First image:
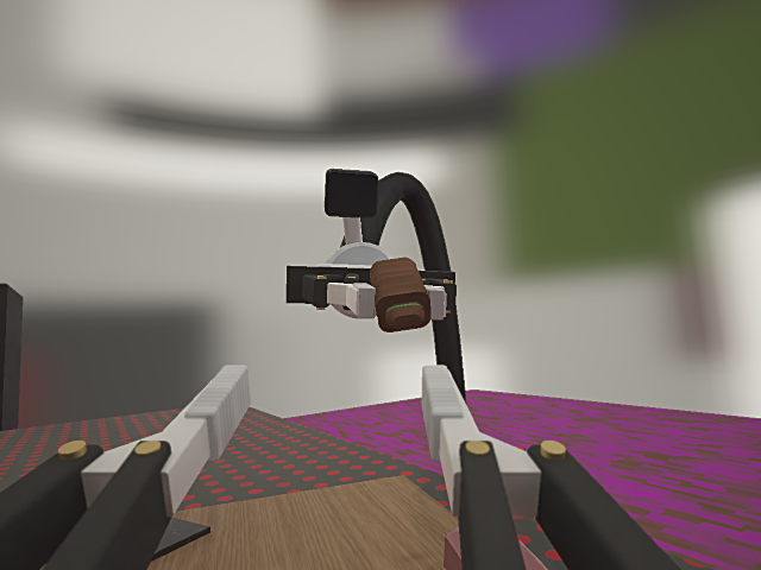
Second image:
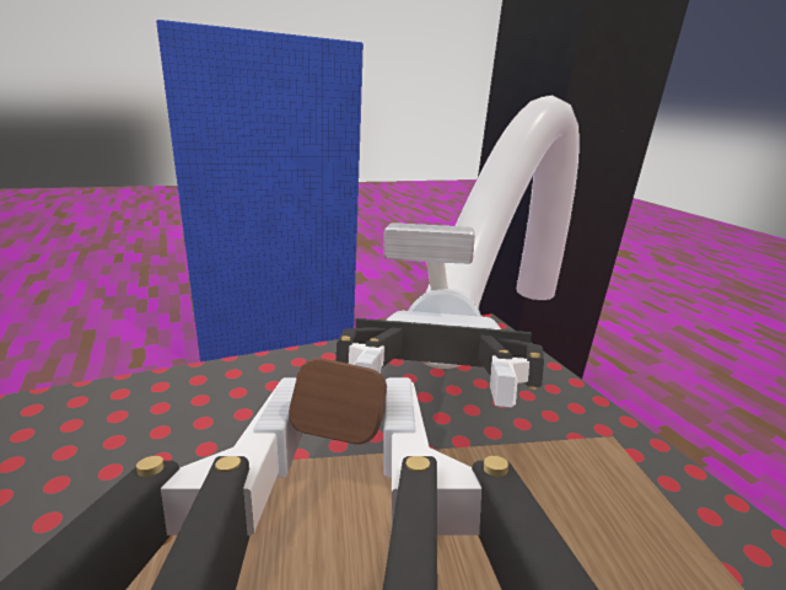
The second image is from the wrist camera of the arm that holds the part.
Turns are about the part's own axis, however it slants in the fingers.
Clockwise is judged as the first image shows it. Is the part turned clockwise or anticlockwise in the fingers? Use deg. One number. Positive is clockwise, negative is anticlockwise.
-11
